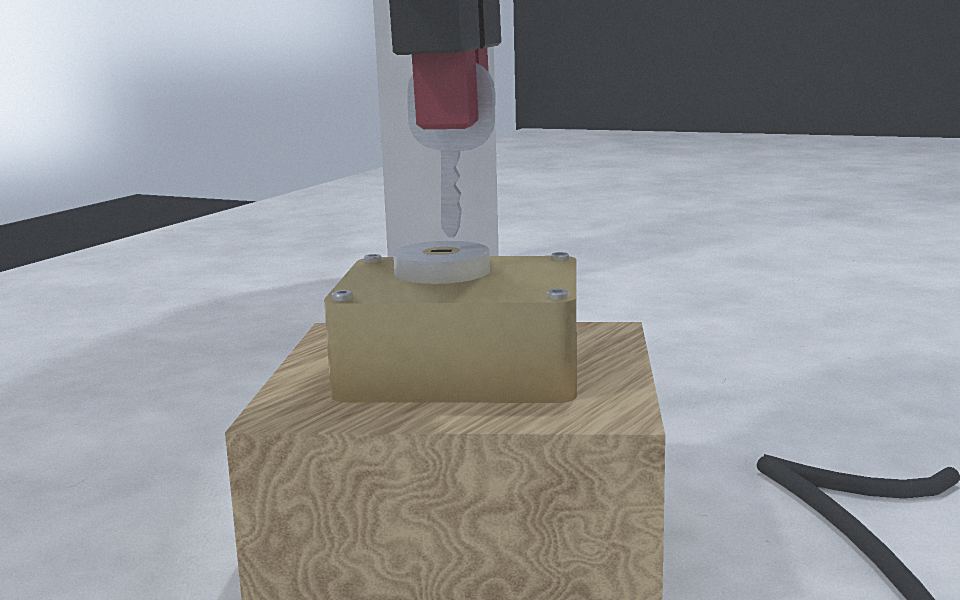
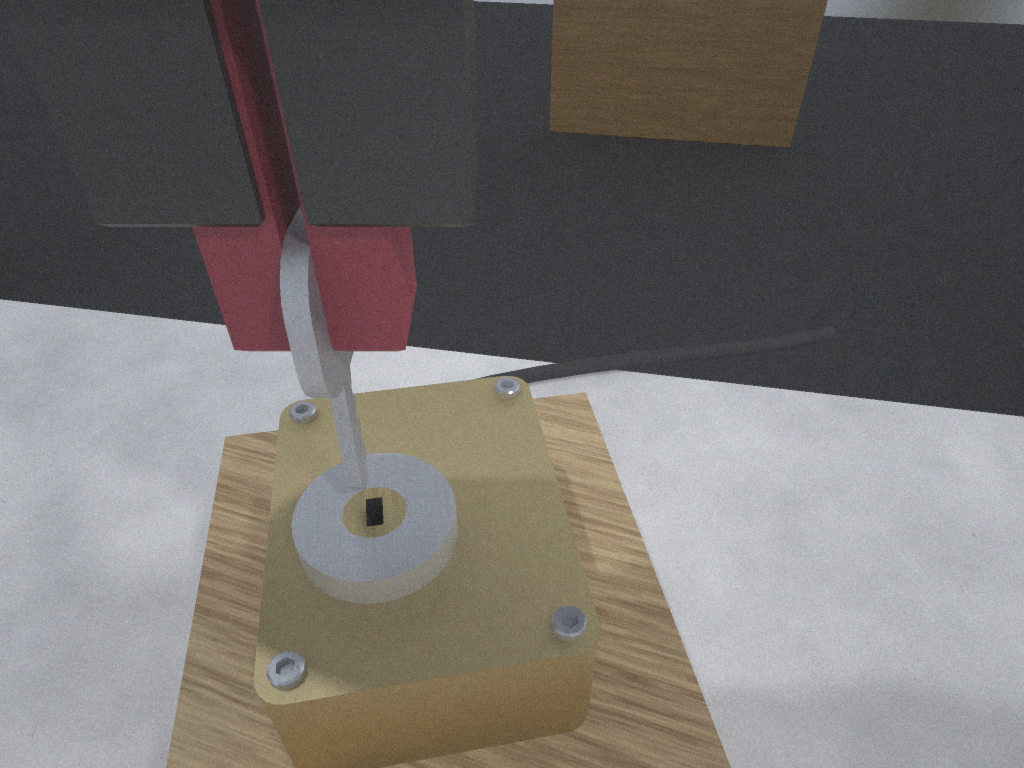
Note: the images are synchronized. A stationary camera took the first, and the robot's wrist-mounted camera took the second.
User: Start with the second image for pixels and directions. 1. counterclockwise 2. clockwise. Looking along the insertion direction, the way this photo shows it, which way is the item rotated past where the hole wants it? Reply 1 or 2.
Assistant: 2

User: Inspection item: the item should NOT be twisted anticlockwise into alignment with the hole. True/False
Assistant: False

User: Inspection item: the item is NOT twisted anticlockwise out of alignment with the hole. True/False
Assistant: True

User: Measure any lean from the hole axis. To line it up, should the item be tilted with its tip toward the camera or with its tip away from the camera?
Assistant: Tilt it 1.8° with its tip away from the camera.

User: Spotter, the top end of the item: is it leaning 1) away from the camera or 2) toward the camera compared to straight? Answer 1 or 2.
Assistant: 1

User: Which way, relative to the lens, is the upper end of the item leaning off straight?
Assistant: Away from the lens

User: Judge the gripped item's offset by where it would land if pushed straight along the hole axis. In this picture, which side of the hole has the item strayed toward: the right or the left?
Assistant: It has strayed toward the left.

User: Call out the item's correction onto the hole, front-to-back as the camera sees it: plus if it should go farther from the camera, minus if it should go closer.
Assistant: -4 mm
